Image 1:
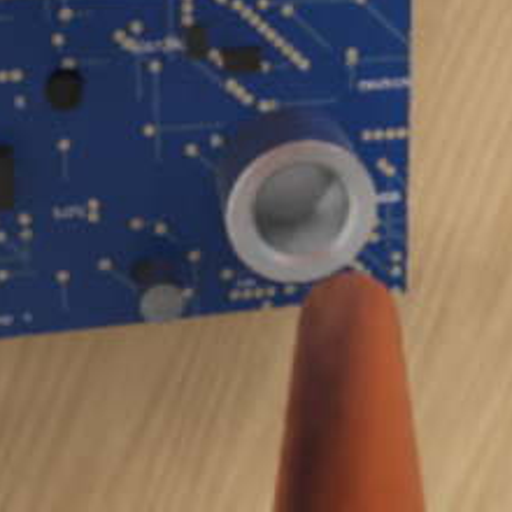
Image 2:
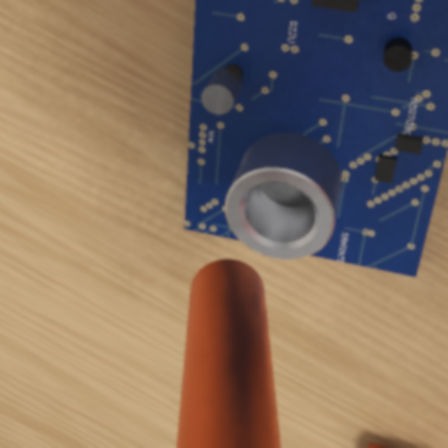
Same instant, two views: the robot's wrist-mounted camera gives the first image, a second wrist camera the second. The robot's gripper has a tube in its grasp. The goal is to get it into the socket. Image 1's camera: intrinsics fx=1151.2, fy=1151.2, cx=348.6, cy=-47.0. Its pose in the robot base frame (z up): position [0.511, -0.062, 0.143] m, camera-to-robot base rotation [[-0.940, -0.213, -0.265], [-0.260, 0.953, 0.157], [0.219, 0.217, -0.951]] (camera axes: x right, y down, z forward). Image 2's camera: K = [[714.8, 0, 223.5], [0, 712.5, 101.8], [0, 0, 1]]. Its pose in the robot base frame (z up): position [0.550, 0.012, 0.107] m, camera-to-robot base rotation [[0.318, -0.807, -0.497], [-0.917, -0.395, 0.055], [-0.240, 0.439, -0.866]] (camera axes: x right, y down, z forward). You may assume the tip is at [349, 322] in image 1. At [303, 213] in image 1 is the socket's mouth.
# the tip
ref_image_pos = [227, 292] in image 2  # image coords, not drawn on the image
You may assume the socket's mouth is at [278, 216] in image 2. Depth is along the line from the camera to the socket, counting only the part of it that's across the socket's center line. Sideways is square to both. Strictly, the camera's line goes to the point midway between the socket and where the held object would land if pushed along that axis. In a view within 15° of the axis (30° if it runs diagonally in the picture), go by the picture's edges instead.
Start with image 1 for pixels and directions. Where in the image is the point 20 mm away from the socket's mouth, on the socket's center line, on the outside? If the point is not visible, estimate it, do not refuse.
[332, 282]
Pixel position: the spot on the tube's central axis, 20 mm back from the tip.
[349, 382]
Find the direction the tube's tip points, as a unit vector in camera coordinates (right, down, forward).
[0.00, 0.00, 1.00]
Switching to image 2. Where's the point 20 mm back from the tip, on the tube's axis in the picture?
[228, 364]
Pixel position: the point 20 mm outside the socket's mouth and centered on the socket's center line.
[258, 283]
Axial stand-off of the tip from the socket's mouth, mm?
21.7 mm
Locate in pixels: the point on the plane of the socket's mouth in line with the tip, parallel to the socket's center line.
[253, 218]
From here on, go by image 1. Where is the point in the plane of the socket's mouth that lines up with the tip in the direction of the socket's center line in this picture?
[315, 243]
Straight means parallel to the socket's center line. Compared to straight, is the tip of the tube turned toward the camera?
No
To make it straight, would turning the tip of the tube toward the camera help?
Yes
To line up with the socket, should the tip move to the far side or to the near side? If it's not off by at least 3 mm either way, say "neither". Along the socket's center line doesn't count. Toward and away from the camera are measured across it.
near side
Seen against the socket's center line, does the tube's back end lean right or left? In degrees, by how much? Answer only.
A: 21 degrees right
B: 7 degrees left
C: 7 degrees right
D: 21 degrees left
B
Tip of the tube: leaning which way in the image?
Right
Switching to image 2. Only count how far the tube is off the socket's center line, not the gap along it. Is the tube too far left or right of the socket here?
left
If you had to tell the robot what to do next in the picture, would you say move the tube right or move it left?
I'd say move it right.
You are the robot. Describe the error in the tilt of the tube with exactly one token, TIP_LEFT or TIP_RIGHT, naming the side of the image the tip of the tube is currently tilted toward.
TIP_LEFT
